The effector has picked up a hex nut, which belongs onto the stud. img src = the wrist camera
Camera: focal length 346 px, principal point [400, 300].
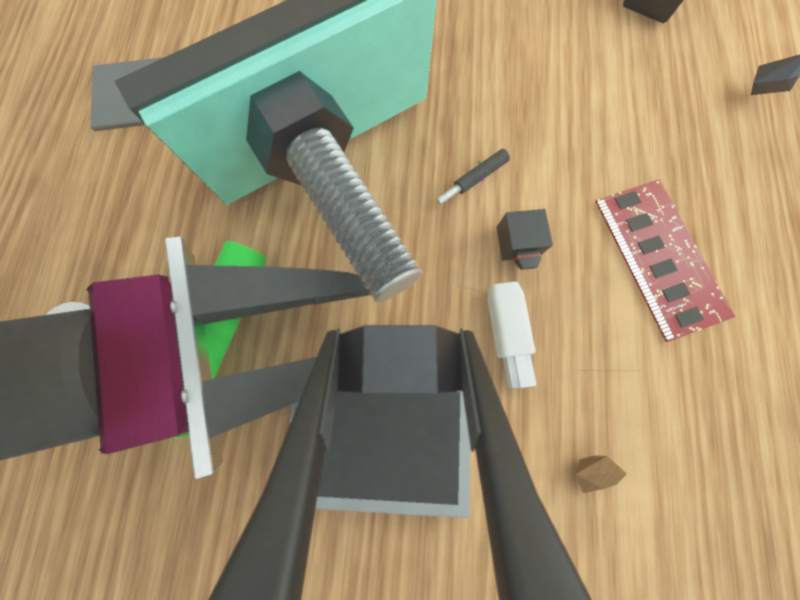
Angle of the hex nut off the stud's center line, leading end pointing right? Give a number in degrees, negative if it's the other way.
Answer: 32
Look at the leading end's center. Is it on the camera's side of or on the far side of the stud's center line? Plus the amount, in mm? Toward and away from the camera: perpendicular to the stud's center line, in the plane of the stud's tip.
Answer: 12 mm to the camera's side
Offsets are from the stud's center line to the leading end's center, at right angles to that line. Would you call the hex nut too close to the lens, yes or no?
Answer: Yes
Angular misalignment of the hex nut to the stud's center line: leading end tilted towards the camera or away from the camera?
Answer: away
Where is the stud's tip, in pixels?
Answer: [399, 287]
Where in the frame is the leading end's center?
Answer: [400, 333]
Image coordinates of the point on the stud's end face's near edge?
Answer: [396, 282]
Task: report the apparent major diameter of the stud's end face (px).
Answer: 53
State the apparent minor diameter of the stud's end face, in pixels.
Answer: 11
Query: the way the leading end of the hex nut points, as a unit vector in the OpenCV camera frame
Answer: [0.00, -0.97, 0.23]
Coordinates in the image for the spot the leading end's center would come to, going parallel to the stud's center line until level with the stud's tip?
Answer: [375, 294]
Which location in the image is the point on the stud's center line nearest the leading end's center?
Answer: [421, 323]
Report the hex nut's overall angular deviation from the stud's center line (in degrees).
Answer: 32
